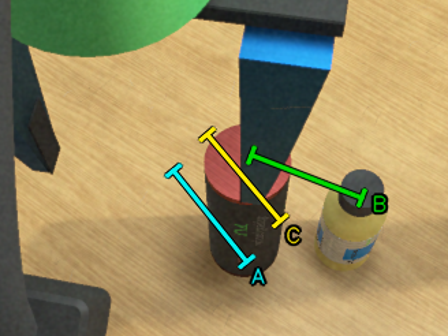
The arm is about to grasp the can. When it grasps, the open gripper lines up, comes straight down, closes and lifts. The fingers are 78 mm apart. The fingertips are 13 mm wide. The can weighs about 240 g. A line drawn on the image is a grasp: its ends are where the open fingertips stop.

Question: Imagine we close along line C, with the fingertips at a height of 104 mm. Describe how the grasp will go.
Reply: It's held firmly, and lifts cleanly.
